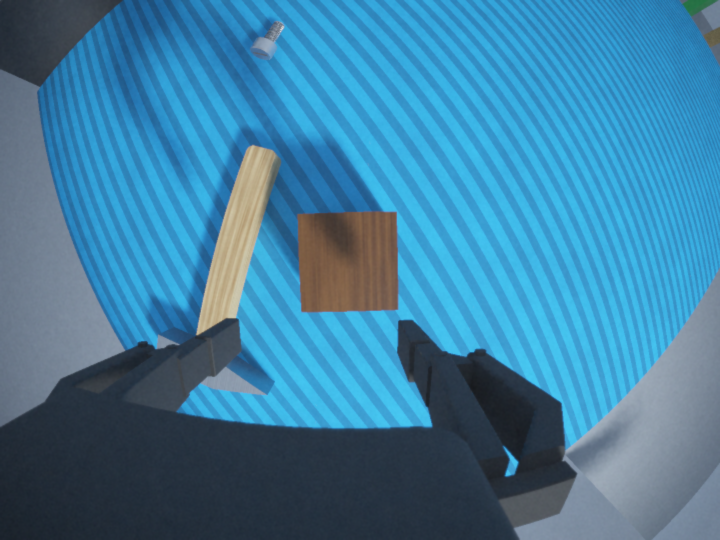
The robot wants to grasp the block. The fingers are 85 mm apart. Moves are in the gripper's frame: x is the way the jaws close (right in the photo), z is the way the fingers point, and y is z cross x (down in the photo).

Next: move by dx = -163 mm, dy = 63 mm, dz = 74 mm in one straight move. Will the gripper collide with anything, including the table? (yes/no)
yes

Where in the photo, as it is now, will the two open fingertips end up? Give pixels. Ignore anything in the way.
(125, 364) and (194, 374)

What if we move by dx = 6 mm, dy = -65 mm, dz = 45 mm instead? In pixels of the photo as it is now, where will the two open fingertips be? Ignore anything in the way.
(270, 220) and (398, 219)

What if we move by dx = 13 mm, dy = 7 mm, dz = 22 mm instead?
(273, 336) and (413, 336)

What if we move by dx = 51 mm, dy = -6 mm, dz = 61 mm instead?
(338, 304) and (454, 303)

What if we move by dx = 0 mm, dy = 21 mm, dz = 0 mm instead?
(244, 370) and (396, 373)

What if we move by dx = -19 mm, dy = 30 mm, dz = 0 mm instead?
(216, 382) and (361, 389)

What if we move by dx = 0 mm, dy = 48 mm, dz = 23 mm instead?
(259, 394) and (390, 397)

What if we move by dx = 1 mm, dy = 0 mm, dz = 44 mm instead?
(264, 317) and (390, 318)

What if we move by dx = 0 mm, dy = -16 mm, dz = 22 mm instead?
(251, 299) and (393, 300)
